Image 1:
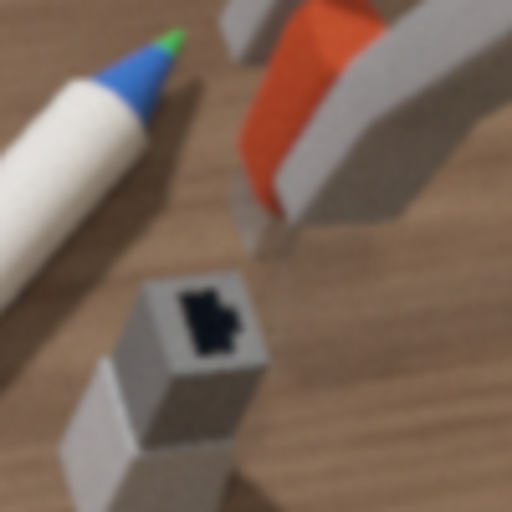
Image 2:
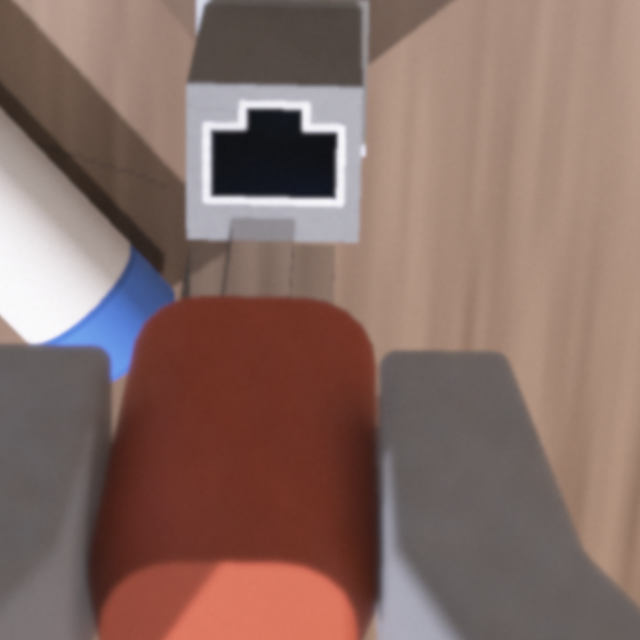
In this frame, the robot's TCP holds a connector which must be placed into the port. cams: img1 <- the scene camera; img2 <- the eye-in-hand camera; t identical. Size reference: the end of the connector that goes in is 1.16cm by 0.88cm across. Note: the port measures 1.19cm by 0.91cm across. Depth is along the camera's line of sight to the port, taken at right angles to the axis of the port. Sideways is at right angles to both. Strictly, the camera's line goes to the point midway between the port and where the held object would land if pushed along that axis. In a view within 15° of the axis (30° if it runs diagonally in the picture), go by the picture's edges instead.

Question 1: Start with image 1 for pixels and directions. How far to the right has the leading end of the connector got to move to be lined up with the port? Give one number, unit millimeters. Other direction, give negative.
-0.8
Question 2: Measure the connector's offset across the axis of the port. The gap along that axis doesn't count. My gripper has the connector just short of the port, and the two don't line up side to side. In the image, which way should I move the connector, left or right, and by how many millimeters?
Left, 0.8 mm
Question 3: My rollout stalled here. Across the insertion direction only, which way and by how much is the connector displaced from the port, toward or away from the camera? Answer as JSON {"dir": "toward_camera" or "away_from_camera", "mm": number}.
{"dir": "away_from_camera", "mm": 0.6}
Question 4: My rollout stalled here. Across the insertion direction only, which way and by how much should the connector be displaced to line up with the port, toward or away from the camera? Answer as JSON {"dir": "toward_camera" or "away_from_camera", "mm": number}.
{"dir": "toward_camera", "mm": 0.6}
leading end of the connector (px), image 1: (258, 226)
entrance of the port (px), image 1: (206, 322)
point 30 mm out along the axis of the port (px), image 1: (257, 216)
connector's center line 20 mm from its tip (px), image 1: (294, 150)
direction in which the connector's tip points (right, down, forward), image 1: [-0.14, 0.58, 0.80]
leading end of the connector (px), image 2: (262, 279)
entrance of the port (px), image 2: (273, 164)
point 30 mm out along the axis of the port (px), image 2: (260, 307)
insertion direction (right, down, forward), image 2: [-0.02, -0.34, 0.94]
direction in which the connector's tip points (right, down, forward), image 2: [-0.02, -0.34, 0.94]
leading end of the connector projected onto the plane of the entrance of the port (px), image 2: (274, 154)
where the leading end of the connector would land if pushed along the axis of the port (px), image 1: (212, 322)
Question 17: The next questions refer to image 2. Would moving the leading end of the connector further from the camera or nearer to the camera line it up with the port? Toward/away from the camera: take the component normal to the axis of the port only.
further
